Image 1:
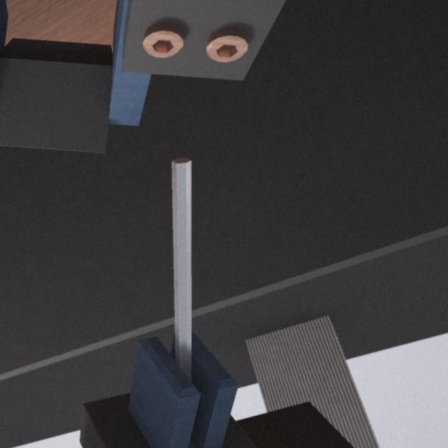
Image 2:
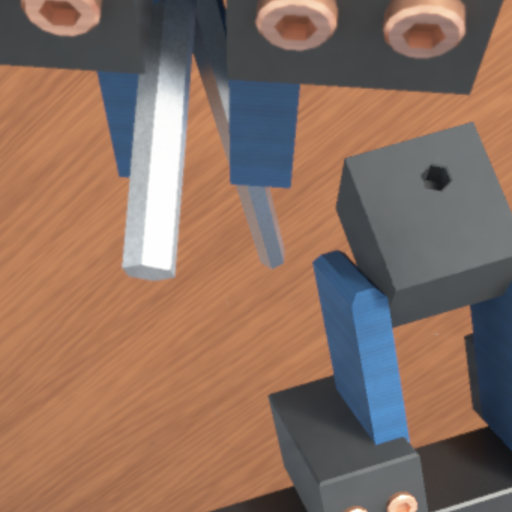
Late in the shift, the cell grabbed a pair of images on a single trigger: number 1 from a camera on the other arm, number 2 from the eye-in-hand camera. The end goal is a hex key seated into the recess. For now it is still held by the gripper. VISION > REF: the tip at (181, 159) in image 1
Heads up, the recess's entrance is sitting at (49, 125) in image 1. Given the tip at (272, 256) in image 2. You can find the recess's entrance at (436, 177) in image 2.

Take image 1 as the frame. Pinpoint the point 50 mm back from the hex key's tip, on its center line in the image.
(183, 356)
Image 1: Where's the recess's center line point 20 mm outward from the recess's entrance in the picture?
(46, 209)
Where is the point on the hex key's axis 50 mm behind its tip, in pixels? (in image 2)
(226, 94)
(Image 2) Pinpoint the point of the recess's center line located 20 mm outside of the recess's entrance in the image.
(462, 100)
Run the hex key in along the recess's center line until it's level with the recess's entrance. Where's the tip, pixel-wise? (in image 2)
(272, 267)
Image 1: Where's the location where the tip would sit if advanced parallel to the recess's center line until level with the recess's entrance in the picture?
(183, 144)
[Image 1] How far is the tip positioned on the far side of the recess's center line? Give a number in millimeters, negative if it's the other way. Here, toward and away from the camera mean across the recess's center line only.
-5.3
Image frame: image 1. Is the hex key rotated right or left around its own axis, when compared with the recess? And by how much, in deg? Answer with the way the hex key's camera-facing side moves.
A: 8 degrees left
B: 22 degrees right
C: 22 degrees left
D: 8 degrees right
B
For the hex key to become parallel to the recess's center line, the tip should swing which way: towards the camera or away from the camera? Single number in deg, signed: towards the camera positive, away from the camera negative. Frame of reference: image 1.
4
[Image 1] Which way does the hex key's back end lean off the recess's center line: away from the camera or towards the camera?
towards
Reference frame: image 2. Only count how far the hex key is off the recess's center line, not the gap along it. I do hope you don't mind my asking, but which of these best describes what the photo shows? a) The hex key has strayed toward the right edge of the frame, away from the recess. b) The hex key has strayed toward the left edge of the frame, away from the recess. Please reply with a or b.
b
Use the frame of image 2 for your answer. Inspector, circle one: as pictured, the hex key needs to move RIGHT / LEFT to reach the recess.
Right
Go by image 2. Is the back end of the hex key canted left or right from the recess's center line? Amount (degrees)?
left, 5 degrees
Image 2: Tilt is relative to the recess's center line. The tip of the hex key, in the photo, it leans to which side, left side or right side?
right
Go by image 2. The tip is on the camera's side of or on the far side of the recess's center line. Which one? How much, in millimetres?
camera's side, 20.1 mm
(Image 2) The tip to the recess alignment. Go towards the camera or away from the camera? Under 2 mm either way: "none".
away
